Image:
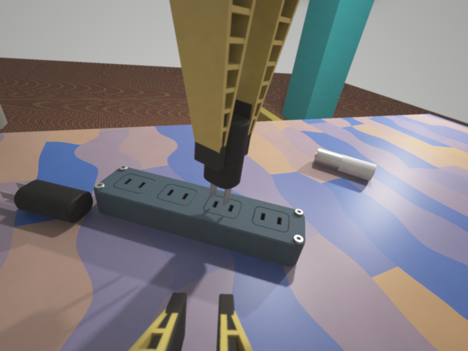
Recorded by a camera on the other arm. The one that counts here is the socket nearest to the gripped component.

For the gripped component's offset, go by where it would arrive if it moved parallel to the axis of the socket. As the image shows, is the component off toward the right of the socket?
No
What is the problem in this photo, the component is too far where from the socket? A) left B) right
A
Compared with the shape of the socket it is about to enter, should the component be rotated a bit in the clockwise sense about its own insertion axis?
No
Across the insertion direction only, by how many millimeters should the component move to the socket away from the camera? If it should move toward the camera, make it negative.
+4.0 mm
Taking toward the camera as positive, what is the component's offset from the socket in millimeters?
4.0 mm
